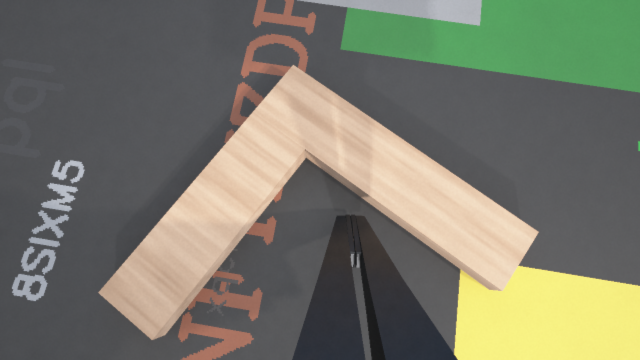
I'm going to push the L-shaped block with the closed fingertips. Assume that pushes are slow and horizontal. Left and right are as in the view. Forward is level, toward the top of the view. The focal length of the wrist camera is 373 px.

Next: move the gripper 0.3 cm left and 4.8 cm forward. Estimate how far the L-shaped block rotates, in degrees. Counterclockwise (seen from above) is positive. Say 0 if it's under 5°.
28

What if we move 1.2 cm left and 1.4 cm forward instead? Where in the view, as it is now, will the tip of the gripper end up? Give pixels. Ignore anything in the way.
(315, 184)

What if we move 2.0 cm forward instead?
(349, 167)

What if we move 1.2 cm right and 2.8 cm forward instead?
(380, 146)
